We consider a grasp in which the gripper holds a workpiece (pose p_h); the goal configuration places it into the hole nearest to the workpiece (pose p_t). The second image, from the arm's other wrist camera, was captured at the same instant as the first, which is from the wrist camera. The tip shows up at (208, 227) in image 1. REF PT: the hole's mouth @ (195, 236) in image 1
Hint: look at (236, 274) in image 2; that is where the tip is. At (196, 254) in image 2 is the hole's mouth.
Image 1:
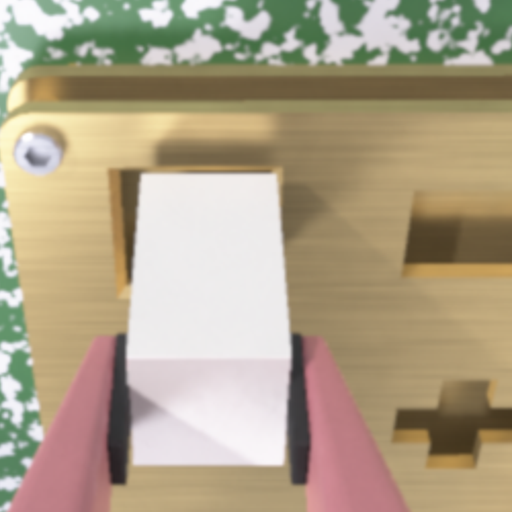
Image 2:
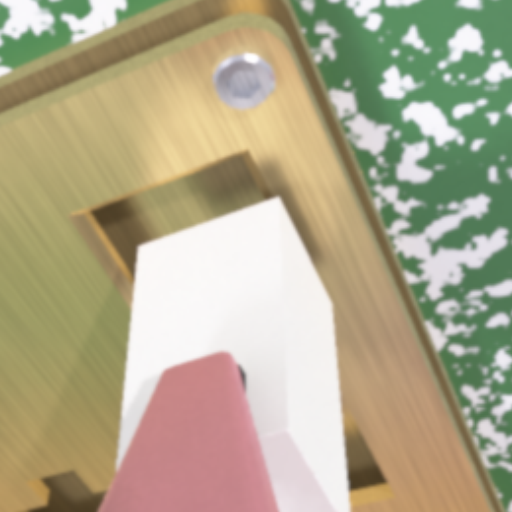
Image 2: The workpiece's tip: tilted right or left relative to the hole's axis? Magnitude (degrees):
0 degrees

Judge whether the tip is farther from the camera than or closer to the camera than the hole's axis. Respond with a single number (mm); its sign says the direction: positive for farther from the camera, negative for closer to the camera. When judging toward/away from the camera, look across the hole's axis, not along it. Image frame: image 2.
-0.4

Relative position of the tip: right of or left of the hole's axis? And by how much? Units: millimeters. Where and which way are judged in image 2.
right, 5.2 mm

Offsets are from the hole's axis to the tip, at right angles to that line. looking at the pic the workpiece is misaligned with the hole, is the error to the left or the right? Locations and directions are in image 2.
to the right

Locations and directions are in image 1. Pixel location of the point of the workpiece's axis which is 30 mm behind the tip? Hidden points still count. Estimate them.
(208, 379)

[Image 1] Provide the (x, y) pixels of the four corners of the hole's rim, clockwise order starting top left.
(118, 175), (272, 175), (267, 291), (125, 291)

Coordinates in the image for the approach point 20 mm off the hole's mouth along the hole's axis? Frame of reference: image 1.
(195, 329)

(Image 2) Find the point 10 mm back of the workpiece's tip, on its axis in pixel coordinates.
(236, 330)

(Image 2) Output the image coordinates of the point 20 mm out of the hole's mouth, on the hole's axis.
(190, 367)

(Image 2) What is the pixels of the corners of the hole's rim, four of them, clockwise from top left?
(82, 220), (241, 161), (305, 286), (157, 332)

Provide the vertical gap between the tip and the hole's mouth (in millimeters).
4.2 mm

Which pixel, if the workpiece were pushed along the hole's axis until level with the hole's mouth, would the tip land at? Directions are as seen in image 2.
(237, 252)

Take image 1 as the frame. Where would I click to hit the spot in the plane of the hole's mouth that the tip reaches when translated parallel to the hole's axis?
(208, 209)
